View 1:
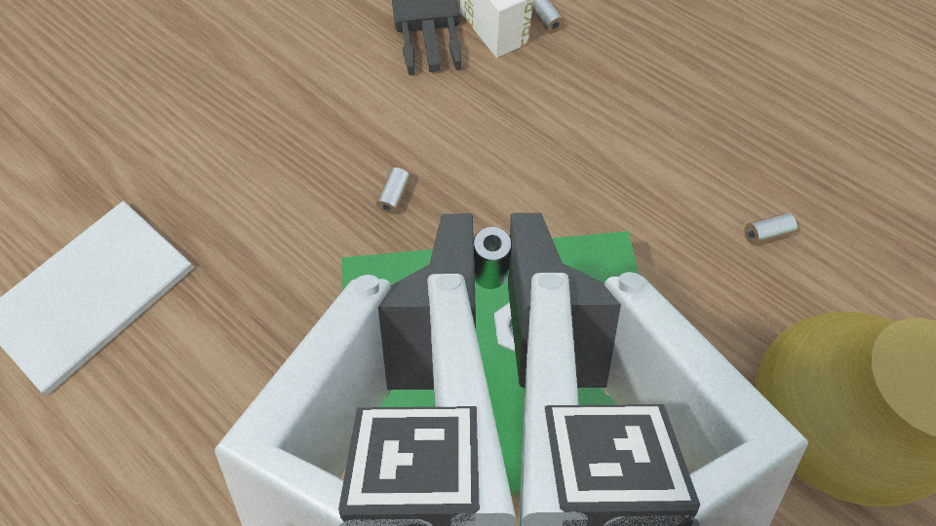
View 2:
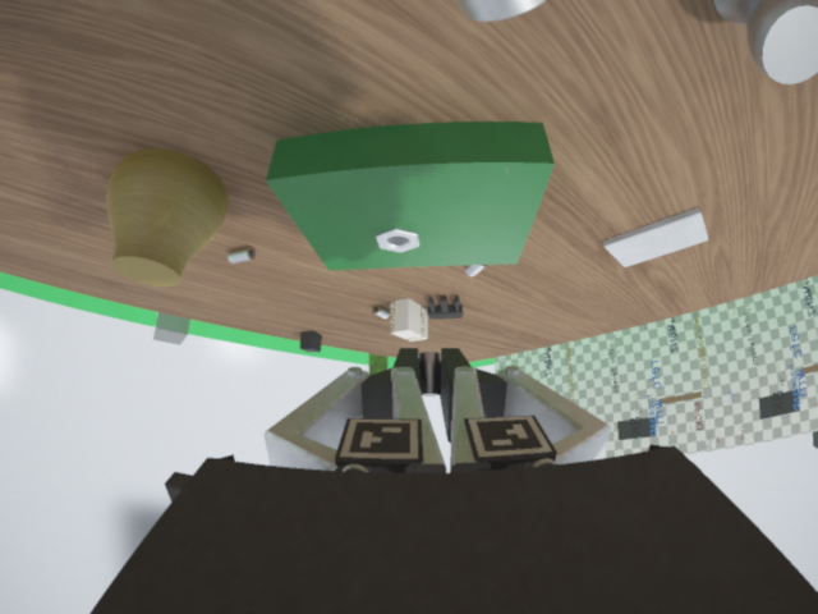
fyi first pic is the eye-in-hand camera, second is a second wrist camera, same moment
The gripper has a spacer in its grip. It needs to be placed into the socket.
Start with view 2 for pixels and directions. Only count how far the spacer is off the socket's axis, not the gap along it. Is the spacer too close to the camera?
Yes.
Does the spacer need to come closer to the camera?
No.
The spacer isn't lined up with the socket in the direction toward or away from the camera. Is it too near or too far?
Too near
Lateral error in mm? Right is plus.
13.0 mm
